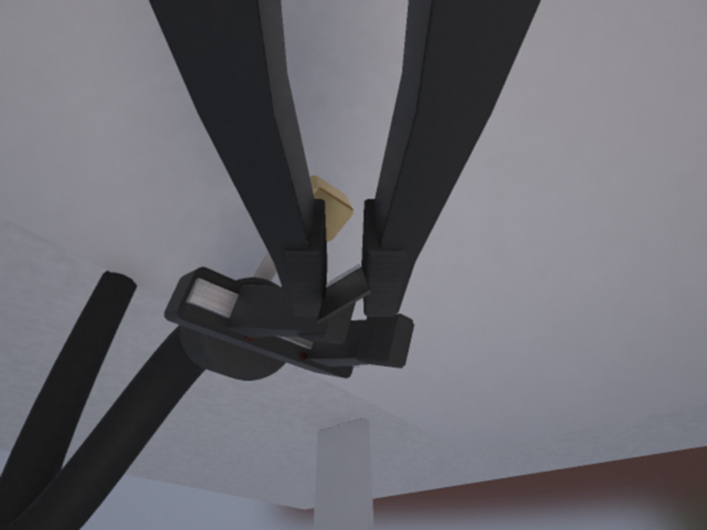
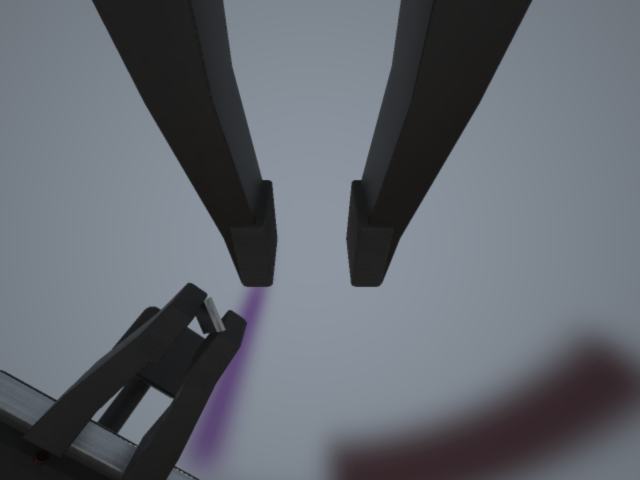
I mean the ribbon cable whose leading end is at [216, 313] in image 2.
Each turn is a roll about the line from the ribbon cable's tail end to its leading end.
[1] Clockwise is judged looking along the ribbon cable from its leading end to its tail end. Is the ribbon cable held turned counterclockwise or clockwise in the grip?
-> Clockwise

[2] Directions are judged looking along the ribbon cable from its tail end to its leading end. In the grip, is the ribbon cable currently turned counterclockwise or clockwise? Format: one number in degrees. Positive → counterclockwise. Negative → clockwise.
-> 31

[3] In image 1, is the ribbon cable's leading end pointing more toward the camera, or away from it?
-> Away

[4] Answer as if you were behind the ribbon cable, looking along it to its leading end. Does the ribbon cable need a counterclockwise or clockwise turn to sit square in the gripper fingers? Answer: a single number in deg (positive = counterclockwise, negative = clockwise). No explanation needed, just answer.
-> -31
